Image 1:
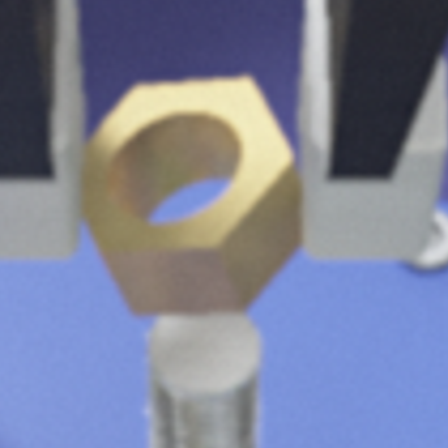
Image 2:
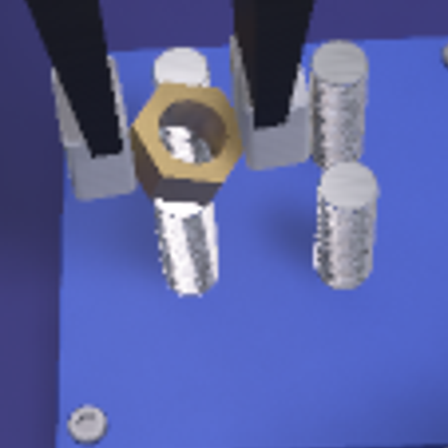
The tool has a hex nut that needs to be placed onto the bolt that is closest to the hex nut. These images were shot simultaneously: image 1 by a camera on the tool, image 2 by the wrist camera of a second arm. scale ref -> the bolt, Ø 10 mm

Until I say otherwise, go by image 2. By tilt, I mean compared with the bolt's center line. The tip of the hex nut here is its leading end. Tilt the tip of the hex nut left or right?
Right
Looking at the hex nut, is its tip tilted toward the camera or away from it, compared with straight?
away
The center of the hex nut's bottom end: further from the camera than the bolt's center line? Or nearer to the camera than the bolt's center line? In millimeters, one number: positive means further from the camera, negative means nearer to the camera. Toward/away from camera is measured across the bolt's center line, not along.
-2.3
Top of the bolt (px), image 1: (204, 345)
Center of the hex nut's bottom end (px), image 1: (207, 234)
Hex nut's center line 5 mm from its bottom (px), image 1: (188, 194)
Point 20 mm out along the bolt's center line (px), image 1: (205, 218)
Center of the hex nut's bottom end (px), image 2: (178, 157)
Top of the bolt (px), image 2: (182, 191)
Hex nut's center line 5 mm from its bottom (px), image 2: (186, 142)
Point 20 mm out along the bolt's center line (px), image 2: (174, 122)
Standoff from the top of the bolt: 13.9 mm
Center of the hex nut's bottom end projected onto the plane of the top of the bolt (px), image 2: (183, 203)
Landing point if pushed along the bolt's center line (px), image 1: (206, 321)
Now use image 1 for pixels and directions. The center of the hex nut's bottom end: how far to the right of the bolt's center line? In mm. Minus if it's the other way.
0.1
